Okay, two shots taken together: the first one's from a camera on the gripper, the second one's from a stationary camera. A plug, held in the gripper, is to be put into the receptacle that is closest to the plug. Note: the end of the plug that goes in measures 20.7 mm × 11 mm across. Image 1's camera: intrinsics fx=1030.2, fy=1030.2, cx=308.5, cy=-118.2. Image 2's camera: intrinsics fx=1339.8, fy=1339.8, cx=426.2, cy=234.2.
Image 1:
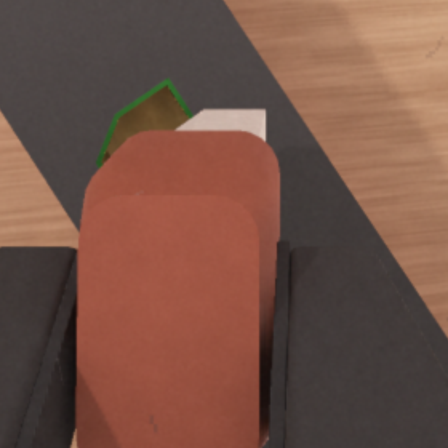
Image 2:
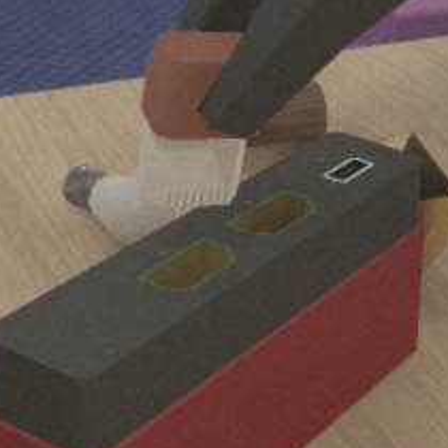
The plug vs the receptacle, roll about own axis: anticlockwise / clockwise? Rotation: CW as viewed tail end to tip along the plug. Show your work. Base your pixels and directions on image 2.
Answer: Across its tip, its midline runs from (141, 194) to (234, 190)
Matched to the receptacle, that would run from (156, 209) to (219, 175)
So it's rolled about 34° clockwise
Final answer: clockwise

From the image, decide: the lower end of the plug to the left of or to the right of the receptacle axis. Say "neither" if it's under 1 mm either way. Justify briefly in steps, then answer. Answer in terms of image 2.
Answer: Tip at (188, 192), receptacle at (192, 266)
Gap along the axis ≈ 16.3 mm
Pushed straight in, it lands at (190, 258)
Its miss has a component of 1.6 px to the left
Scale that way ≈ 4.62 px/mm
Offset = 1.6 / 4.62 = 0.3 mm
Final answer: neither

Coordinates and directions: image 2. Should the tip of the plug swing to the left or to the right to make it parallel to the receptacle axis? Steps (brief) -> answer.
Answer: Tip at (188, 192)
30 mm back along its center line: (209, 70)
If it were straight, that would be at (185, 61)
The difference has a component of 23.5 px to the right
At about 4.98 px/mm, that's 23.5 / 4.98 = 4.7 mm
Its tail end leans asin(4.7 / 30) = 9° that way, so its tip points to the left
Final answer: right

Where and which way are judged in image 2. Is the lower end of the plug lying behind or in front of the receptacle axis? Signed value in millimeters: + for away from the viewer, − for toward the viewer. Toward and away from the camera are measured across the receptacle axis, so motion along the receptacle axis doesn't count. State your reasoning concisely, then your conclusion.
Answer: Tip at (188, 192), receptacle at (192, 266)
Gap along the axis ≈ 16.3 mm
Pushed straight in, it lands at (190, 258)
Its miss has a component of 8.1 px away from the viewer
Scale that way ≈ 2.26 px/mm
Offset = 8.1 / 2.26 = 3.6 mm
Final answer: 3.6

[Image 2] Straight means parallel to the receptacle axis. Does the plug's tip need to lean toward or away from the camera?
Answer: It needs to lean toward the camera.

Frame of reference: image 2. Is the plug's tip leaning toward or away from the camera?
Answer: It's leaning away from the camera.
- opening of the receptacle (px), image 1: (175, 185)
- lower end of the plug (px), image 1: (213, 208)
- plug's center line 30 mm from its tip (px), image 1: (177, 311)
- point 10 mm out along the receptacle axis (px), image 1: (178, 195)
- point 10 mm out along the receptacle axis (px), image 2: (191, 225)
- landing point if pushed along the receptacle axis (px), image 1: (204, 189)
